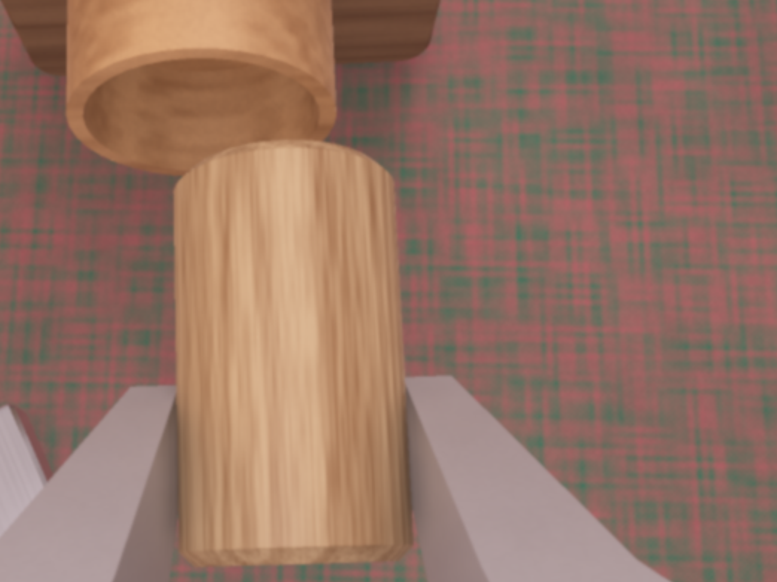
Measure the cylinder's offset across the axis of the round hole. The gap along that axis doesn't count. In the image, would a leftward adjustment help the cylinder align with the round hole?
Yes
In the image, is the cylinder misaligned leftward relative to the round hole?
No
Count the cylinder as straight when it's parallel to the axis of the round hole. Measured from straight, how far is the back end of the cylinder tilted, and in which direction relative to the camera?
1.5°, away from the camera
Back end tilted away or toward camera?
away
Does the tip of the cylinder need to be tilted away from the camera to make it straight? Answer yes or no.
yes
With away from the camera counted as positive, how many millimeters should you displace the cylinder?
2.2 mm
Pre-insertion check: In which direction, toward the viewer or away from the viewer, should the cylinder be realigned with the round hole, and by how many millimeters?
Away from the viewer, 2.2 mm
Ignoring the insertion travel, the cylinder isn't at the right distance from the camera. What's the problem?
It's too close to the camera.
